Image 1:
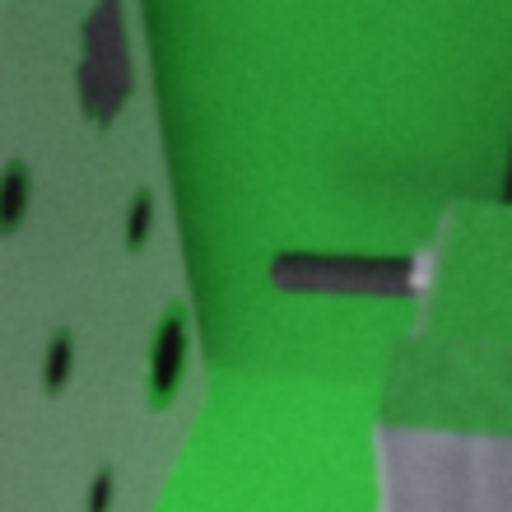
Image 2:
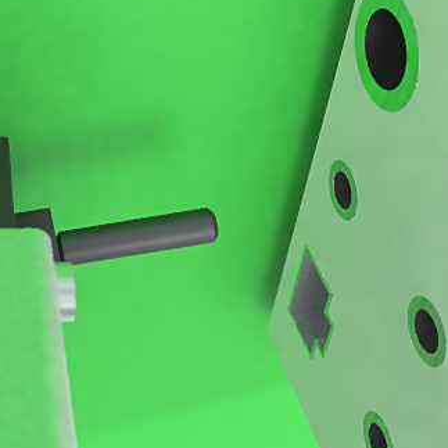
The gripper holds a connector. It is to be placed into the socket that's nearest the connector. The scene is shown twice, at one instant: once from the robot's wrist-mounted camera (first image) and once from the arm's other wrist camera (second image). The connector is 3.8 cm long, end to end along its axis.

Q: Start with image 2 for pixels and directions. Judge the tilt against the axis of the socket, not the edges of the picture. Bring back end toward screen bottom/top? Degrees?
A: Toward screen top, 3°

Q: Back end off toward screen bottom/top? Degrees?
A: Toward screen bottom, 3°
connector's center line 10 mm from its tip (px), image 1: (371, 275)
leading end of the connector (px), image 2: (215, 224)
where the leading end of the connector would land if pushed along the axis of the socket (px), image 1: (127, 242)
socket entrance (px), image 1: (139, 220)
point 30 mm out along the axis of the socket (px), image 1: (417, 272)

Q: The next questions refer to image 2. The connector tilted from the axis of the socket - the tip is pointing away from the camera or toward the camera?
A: toward

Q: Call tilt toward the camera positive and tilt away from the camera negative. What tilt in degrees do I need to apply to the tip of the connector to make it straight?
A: -8°

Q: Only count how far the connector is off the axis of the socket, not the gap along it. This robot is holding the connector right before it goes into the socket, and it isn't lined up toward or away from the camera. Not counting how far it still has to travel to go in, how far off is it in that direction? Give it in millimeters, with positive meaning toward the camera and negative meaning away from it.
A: +2.2 mm
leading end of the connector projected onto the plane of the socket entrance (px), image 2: (354, 208)
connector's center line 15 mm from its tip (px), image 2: (83, 245)
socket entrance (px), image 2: (342, 190)

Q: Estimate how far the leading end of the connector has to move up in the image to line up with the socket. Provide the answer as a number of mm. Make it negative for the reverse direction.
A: 2.2

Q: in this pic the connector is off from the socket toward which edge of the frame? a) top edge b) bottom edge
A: b
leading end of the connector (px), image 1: (275, 271)
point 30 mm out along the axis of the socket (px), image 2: (89, 218)

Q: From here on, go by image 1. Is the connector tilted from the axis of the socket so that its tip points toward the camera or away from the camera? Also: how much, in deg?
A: away, 4°

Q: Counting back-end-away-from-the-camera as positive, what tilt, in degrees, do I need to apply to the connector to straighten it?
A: 4 degrees

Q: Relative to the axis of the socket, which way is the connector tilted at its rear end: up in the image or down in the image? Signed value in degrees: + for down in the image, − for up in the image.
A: -7

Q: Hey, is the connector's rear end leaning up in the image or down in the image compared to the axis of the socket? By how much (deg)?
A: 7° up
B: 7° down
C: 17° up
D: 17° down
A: A
